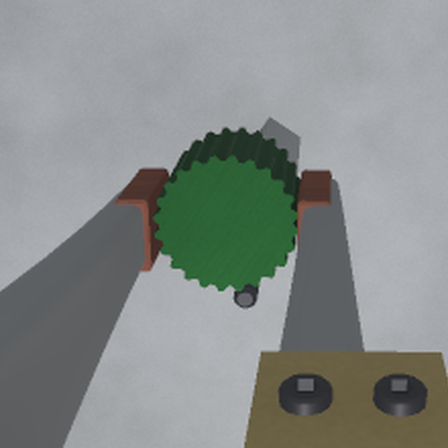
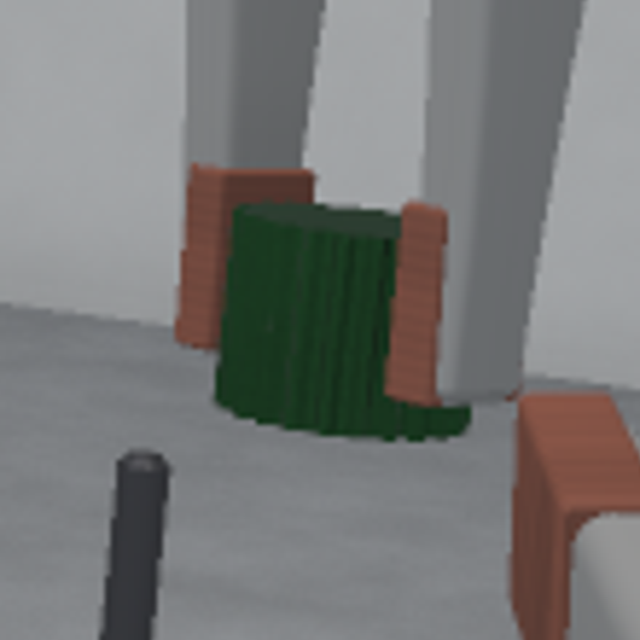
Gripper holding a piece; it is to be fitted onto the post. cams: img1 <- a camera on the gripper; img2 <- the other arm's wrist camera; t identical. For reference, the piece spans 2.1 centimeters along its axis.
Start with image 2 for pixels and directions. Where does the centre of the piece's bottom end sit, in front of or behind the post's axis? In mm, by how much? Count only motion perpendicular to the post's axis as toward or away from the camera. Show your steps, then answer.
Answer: Image 2: leading end at (340, 414), post at (145, 454)
Image 1: leading end at (237, 189), post at (245, 299)
Let g be the gap along the axis, d the offset away from image 2's camera, and s the offset to the right in image 2
s ≈ 20.1 mm
In image 2 it looks 6.5 mm out along the axis: 0.98 g + 0.2 d - 0.01 s = 6.5
In image 1 it looks -6.1 mm across the axis (right is positive): -0.85 d + 0.52 s = -6.1
Solving: g = 2.9 mm, d = 19.5 mm
So: 19.5 mm behind
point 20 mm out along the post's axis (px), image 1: (236, 343)
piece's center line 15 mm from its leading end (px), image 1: (230, 213)
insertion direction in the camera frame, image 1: [-0.03, -0.27, 0.96]
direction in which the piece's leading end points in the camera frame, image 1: [-0.03, -0.27, 0.96]
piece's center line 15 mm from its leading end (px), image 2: (356, 279)
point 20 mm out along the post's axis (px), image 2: (165, 262)
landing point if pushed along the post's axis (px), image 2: (337, 439)
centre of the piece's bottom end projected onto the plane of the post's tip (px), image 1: (238, 184)
